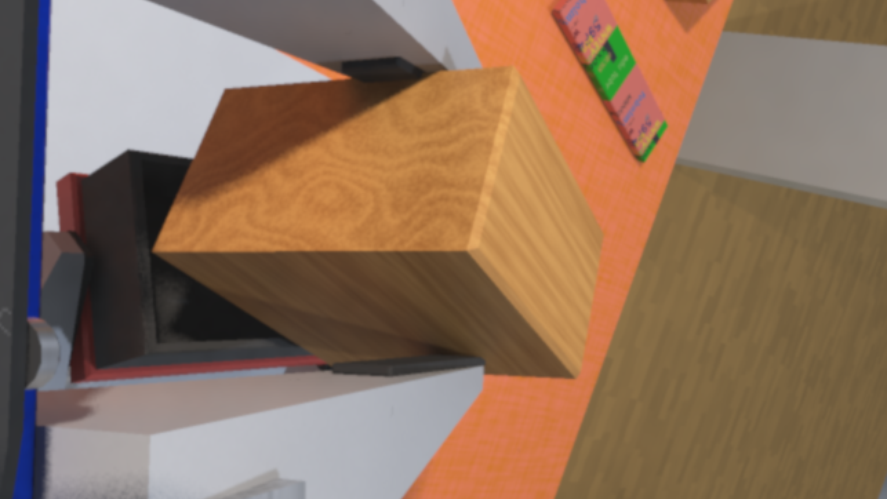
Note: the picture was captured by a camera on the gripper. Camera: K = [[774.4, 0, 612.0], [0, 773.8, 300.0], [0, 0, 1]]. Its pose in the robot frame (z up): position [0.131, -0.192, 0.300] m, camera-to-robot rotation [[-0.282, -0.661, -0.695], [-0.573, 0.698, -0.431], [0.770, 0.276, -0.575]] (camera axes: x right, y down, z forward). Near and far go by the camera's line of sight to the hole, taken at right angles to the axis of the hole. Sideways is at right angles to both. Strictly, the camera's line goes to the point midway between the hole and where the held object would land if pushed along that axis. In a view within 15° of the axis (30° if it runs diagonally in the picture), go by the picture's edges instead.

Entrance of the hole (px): (282, 256)
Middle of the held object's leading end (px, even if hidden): (280, 241)
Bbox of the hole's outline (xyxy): [141, 159, 392, 343]
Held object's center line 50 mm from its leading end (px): (533, 239)
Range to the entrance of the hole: 16.5 cm
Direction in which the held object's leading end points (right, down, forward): [-0.96, -0.02, 0.29]
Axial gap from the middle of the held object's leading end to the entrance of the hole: 9.0 mm
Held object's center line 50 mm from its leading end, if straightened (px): (469, 166)
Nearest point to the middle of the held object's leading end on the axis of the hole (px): (308, 246)
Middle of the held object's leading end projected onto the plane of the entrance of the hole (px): (254, 252)
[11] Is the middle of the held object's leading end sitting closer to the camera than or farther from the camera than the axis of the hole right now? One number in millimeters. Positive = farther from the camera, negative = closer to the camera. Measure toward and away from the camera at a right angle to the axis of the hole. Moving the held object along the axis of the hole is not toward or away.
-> -5.0
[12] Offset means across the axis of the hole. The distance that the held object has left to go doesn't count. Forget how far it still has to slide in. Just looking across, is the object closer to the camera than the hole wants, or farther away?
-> closer
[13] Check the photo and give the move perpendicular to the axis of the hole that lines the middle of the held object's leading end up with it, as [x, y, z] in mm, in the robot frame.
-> [-4.5, -3.5, 0.2]
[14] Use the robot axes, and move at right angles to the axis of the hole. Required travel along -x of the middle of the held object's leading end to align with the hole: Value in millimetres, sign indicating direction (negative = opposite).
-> 4.5
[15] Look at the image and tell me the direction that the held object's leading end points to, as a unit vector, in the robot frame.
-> [0.08, 0.41, -0.91]
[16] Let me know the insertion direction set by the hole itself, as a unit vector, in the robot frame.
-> [-0.29, 0.33, -0.90]
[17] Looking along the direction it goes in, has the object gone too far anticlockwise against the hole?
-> No
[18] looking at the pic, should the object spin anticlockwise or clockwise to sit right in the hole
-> anticlockwise
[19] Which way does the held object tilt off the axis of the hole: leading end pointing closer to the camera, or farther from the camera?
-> Closer
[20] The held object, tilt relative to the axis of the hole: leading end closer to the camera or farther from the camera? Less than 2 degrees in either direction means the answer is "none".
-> Closer
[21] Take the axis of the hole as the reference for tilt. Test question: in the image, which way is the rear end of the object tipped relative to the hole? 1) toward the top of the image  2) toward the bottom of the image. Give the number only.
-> 2
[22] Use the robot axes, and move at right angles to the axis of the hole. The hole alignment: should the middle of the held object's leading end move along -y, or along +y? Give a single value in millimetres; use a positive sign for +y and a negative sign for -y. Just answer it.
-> -3.5
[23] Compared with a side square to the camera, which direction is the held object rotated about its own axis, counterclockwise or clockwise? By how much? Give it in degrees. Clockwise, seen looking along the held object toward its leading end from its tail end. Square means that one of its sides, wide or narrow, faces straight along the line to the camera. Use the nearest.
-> Clockwise, 30 degrees
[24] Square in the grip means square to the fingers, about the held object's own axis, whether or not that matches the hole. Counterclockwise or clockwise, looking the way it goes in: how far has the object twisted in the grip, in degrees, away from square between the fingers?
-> clockwise, 24 degrees
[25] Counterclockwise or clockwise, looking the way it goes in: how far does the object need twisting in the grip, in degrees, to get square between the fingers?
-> counterclockwise, 24 degrees
